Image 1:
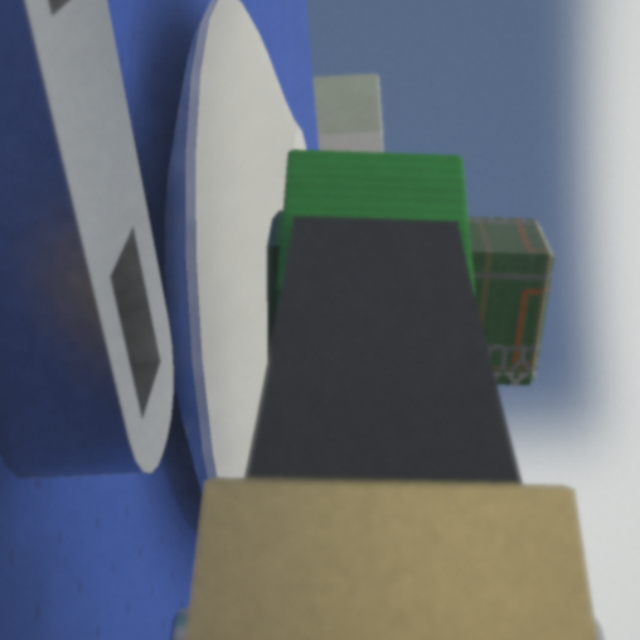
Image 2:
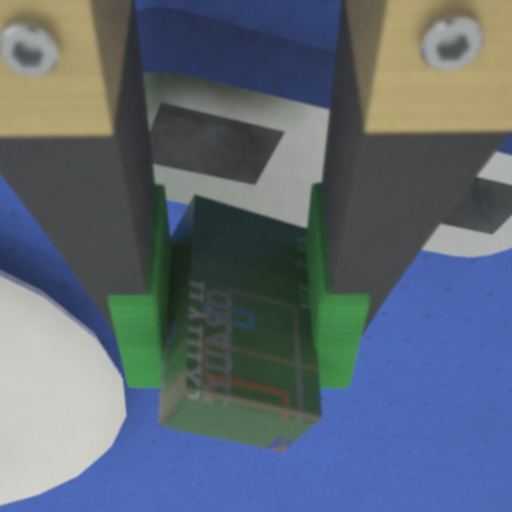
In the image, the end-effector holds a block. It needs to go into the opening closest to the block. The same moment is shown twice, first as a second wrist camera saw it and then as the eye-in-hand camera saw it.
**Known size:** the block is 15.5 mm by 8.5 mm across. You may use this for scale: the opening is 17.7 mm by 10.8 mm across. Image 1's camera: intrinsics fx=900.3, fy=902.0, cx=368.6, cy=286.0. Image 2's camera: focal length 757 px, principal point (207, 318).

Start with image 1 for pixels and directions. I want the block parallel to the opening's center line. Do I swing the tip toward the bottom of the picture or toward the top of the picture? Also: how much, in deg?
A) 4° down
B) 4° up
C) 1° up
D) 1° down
A
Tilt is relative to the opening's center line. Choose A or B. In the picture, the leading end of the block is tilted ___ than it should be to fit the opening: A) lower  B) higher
B
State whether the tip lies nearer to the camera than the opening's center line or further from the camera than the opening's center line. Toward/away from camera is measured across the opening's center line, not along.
Nearer
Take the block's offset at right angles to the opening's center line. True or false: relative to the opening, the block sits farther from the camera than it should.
False
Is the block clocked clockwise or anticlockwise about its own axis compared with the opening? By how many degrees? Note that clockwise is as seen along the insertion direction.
3° clockwise
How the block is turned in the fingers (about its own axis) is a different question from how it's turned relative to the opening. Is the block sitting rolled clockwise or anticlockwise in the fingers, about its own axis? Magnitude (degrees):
24° clockwise
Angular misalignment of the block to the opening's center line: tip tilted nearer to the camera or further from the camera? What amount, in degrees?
3° nearer
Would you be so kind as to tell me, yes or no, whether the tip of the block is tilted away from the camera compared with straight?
No
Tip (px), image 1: (269, 294)
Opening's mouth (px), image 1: (137, 323)
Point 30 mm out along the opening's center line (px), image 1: (419, 309)
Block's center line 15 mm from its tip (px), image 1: (412, 298)
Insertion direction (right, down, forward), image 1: [-1.00, 0.05, 0.01]
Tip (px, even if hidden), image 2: (238, 229)
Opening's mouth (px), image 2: (211, 146)
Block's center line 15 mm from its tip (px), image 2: (238, 324)
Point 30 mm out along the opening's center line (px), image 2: (228, 327)
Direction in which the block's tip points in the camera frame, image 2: [0.02, -0.81, 0.59]
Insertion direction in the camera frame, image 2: [-0.06, -0.83, 0.56]
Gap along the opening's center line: 14.3 mm
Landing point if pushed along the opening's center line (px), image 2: (229, 150)
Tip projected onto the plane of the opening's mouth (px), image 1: (132, 301)
